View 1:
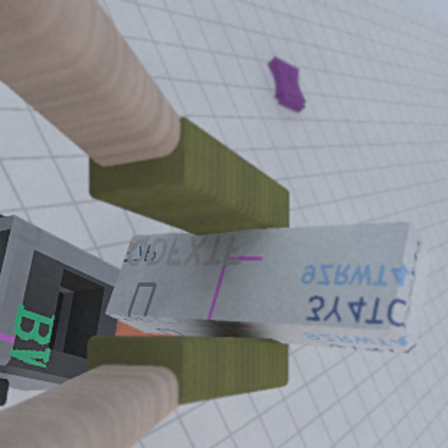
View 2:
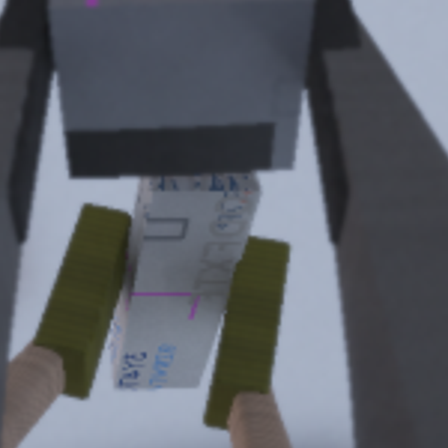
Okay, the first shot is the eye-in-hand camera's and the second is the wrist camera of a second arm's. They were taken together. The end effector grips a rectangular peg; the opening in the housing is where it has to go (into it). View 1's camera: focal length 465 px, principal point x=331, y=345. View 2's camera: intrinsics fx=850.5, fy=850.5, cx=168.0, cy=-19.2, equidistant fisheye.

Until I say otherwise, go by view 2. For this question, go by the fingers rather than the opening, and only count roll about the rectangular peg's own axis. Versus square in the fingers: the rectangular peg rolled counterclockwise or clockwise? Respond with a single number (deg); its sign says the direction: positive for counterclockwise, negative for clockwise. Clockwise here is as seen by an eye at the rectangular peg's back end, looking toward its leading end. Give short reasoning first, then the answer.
Across its leading end, its midline runs from x=157, y=161 to x=250, y=162
Square in the fingers, that would run from x=157, y=151 to x=250, y=173
So it's rolled about 19° clockwise
Answer: -19
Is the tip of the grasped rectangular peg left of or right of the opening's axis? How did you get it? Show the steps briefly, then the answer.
Leading end at x=204, y=162, opening at x=168, y=94
Gap along the axis ≈ 14.6 mm
Pushed straight in, it lands at x=206, y=92
Its miss has a component of 37.4 px right
Scale that way ≈ 7.0 px/mm
Offset = 37.4 / 7.0 = 5.3 mm
Answer: Right
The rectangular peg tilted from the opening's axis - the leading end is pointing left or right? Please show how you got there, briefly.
Leading end at x=204, y=162
50 mm back along its center line: x=159, y=343
If it were straight, that would be at x=198, y=333
The difference has a component of 38.6 px left
At about 5.12 px/mm, that's 38.6 / 5.12 = 7.5 mm
Its back end leans asin(7.5 / 50) = 9° that way, so its leading end points right
Answer: Right
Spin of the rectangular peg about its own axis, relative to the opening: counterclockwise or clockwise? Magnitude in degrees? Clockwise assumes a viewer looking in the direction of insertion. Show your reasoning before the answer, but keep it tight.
Across its leading end, its midline runs from x=157, y=161 to x=250, y=162
Matched to the opening, that would run from x=156, y=159 to x=250, y=165
So it's rolled about 4° clockwise
Answer: Clockwise, 4°
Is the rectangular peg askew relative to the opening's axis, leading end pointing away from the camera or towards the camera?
Away
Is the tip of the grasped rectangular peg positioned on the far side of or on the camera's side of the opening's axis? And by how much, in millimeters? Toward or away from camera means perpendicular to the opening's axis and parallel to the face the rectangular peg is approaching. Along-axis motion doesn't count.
Far side, 0.6 mm
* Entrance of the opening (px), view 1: x=78, y=315
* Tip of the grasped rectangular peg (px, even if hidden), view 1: x=135, y=285
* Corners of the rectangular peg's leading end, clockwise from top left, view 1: x=131, y=243, x=159, y=262, x=138, y=325, x=107, y=310
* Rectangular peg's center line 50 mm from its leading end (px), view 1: x=355, y=288
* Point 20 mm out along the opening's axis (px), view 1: x=151, y=306
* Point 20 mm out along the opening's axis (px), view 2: x=169, y=187
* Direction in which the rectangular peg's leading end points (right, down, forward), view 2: [0.14, -0.85, -0.51]
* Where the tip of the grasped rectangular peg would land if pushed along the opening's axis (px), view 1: x=83, y=292
